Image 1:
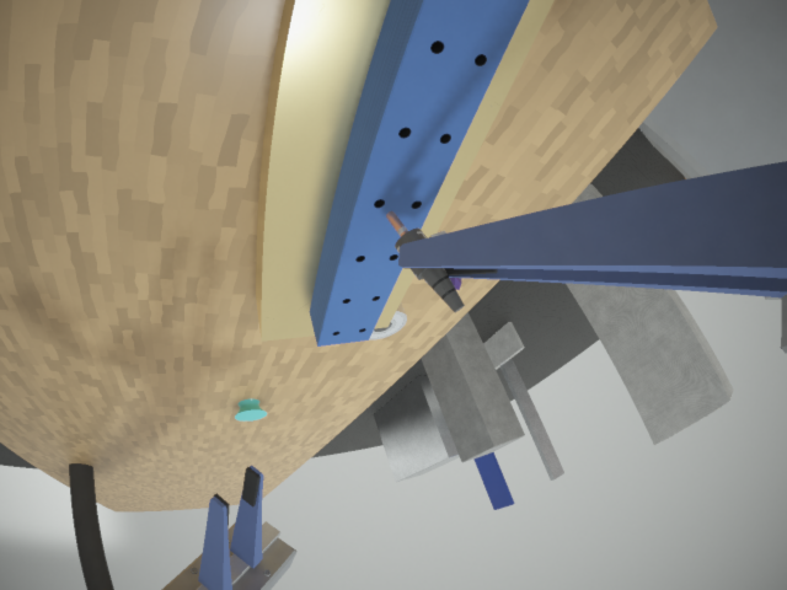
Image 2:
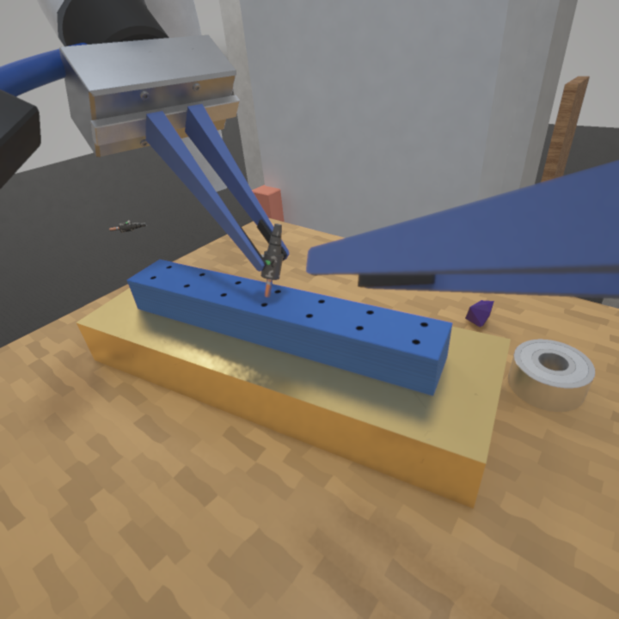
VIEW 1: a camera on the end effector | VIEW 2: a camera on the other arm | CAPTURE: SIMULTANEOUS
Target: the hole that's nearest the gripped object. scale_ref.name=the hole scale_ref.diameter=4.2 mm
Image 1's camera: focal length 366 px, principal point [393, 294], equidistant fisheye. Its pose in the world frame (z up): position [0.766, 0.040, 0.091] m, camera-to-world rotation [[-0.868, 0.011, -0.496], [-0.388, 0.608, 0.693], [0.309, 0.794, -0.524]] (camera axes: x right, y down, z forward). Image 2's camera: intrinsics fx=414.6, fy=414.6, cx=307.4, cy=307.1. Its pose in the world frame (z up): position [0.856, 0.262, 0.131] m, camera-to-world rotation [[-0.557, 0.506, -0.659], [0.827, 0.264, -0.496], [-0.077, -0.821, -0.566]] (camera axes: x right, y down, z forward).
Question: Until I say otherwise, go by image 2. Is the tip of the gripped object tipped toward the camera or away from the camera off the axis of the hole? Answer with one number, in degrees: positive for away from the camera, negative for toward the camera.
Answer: -10.7

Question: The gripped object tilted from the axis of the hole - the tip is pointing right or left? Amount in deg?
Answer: left, 16.5°

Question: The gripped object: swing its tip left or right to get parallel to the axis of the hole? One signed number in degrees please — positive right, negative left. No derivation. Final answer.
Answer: 16.5

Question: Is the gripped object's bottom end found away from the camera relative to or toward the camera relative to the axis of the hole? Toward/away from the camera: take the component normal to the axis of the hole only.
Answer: away

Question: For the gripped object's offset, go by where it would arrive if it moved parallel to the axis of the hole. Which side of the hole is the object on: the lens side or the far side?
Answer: the far side

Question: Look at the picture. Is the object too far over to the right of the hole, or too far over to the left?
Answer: right

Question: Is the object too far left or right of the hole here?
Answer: right
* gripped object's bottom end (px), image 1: [389, 213]
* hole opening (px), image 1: [379, 203]
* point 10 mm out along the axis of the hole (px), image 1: [387, 221]
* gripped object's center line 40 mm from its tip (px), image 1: [452, 299]
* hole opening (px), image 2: [264, 304]
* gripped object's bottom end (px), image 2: [267, 296]
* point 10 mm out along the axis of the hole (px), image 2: [262, 291]
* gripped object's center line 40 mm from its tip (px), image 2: [277, 231]
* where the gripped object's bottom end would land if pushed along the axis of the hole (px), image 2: [268, 302]
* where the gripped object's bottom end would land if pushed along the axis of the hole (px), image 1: [385, 205]

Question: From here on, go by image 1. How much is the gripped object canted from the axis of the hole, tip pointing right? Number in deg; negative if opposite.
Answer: -11.2

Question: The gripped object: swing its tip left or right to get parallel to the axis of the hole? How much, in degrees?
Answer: right, 11.2°
